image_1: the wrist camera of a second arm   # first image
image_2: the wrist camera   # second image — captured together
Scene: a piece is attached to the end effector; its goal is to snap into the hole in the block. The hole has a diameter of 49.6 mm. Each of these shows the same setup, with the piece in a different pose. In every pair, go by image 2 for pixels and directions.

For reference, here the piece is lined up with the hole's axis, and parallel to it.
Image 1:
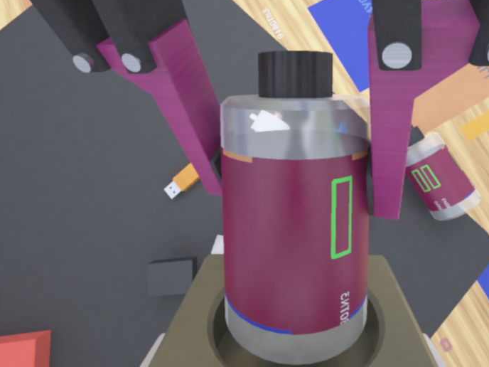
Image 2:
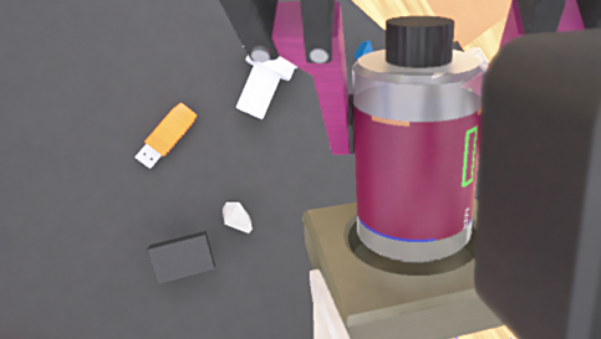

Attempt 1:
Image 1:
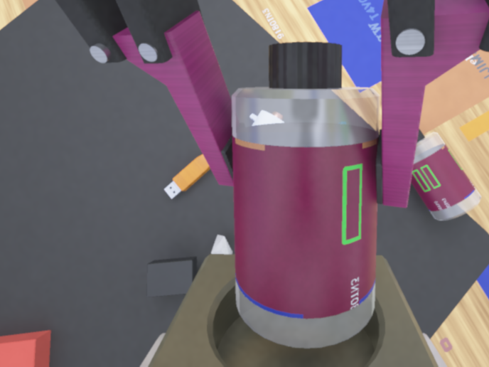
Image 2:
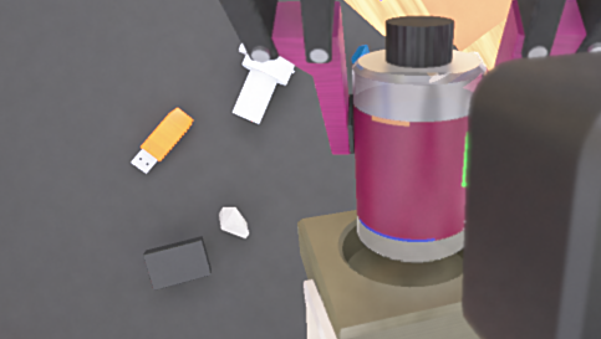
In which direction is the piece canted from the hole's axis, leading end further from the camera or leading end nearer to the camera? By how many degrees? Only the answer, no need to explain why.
0°

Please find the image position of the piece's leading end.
[413, 232]

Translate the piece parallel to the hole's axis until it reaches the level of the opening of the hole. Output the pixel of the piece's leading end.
[413, 237]

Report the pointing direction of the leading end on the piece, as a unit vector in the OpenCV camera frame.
[0.01, 0.89, 0.46]

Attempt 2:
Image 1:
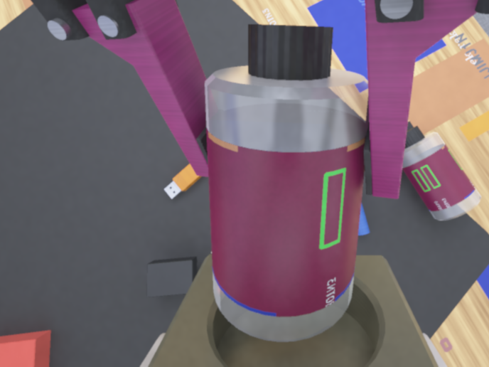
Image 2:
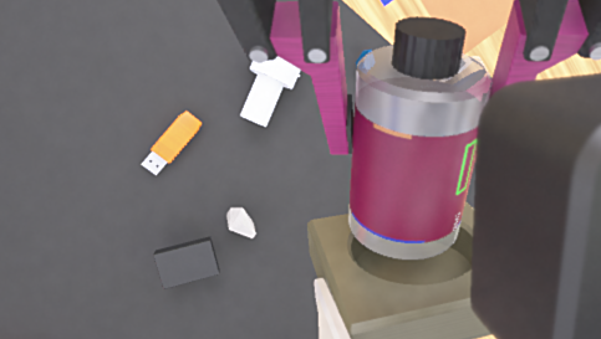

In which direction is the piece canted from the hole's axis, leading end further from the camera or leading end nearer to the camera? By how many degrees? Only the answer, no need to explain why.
Further, 8°

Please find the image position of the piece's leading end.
[402, 224]

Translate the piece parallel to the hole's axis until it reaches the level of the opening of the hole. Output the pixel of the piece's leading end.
[402, 240]

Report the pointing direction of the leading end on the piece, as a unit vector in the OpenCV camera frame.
[-0.07, 0.81, 0.59]

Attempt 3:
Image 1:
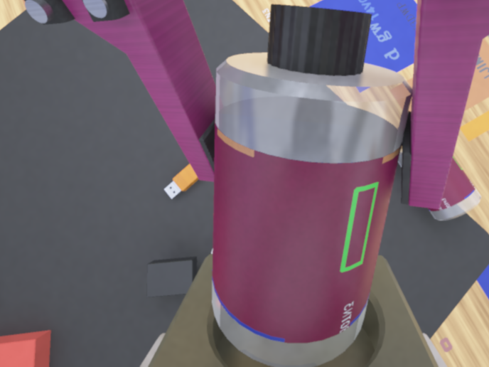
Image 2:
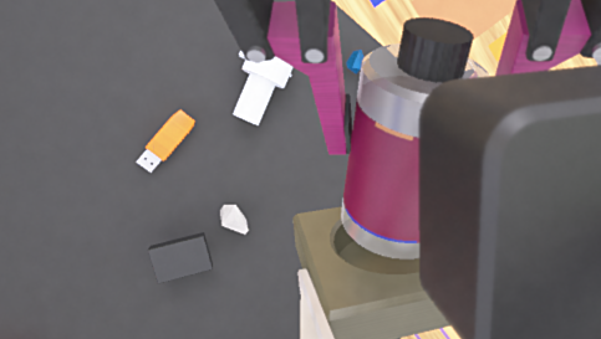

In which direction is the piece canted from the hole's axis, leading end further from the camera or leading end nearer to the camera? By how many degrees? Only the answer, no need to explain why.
Further, 9°

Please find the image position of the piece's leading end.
[394, 223]

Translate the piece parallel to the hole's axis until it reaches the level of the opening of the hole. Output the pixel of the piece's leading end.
[394, 243]

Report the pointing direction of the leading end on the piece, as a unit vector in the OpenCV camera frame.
[-0.14, 0.79, 0.60]
